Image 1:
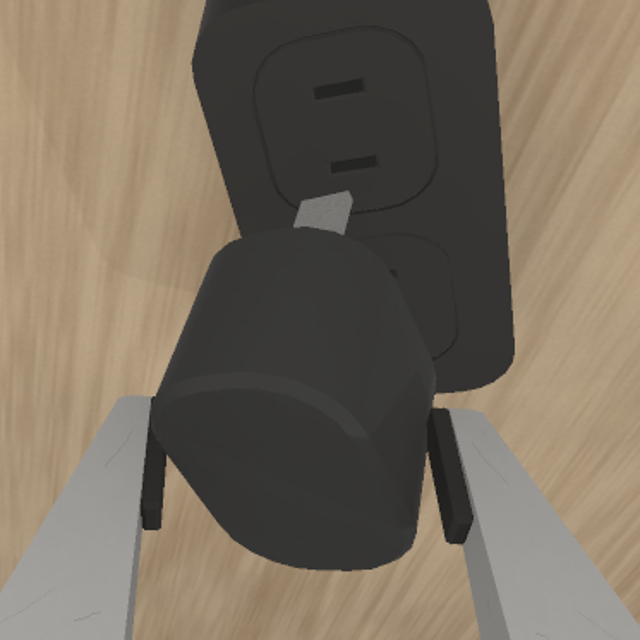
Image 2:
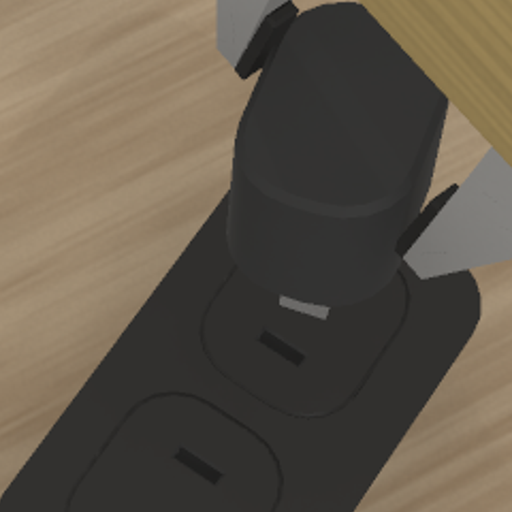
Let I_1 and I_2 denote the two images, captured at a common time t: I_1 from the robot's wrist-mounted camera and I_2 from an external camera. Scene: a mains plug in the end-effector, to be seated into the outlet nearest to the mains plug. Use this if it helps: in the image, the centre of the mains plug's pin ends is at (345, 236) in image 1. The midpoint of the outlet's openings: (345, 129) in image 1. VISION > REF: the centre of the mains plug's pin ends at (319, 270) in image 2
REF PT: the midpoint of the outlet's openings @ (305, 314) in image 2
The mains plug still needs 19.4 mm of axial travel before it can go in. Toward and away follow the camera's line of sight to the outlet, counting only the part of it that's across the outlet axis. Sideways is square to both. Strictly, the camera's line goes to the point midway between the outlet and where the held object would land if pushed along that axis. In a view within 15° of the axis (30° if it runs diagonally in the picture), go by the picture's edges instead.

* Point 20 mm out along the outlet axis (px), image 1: (348, 215)
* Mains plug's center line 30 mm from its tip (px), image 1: (298, 419)
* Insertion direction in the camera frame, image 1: [0.12, -0.65, 0.75]
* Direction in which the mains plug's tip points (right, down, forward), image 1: [0.29, -0.67, 0.69]
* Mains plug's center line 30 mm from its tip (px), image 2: (339, 143)
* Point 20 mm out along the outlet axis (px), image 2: (340, 252)
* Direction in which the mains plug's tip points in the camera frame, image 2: [0.11, 0.50, 0.86]
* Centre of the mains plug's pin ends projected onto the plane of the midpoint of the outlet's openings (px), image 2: (286, 330)
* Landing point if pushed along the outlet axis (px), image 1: (343, 152)
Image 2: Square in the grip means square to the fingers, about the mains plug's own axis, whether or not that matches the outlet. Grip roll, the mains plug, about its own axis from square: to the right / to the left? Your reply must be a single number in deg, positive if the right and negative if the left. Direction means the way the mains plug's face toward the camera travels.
28
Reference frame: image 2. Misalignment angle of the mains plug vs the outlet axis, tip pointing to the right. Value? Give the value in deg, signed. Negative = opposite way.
10
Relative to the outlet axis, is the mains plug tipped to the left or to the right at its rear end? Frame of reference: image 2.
Left
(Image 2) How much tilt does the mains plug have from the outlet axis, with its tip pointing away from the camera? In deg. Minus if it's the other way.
-1
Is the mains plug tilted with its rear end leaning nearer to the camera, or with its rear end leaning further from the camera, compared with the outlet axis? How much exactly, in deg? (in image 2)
Further, 1°
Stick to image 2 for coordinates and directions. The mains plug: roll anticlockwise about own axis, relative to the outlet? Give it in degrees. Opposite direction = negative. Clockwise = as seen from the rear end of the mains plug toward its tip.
12
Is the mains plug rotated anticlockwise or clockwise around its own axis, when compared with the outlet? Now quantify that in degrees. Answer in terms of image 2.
Anticlockwise, 12°
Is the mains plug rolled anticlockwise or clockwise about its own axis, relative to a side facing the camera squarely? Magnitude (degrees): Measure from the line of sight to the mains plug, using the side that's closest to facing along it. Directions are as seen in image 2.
Clockwise, 11°
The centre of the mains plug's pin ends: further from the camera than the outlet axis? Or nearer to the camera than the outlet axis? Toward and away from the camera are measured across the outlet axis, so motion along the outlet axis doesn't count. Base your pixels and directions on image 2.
Nearer
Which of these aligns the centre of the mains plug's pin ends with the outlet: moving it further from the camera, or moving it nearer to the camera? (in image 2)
Further
